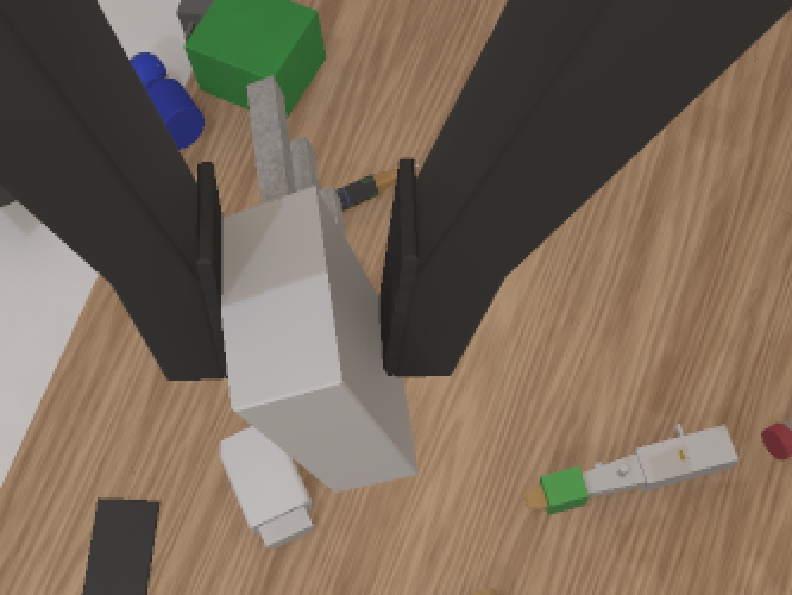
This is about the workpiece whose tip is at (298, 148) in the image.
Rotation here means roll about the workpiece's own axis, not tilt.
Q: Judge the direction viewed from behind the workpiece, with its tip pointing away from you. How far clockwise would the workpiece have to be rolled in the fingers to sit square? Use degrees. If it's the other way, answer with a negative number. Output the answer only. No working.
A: 19
